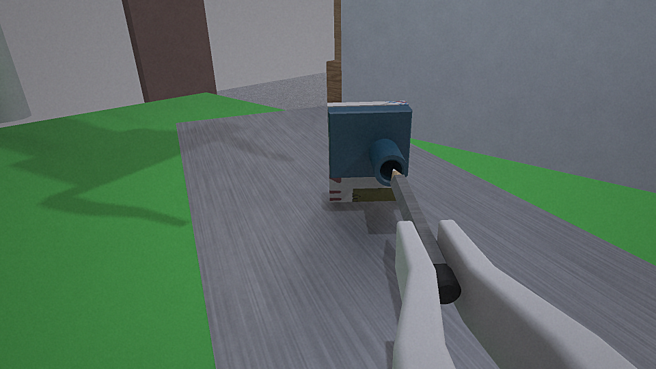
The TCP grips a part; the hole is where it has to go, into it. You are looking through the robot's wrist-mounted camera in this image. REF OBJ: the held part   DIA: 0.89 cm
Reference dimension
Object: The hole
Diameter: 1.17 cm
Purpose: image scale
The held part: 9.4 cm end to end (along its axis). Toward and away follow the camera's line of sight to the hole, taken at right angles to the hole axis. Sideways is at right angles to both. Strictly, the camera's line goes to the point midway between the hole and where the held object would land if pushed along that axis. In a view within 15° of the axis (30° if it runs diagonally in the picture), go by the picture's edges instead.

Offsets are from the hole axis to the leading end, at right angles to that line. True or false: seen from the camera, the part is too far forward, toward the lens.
True
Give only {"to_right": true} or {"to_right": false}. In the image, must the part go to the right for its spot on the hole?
{"to_right": false}
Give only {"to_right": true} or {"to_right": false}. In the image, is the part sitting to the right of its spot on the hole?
{"to_right": true}
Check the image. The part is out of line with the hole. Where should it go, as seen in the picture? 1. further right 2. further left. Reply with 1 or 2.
2
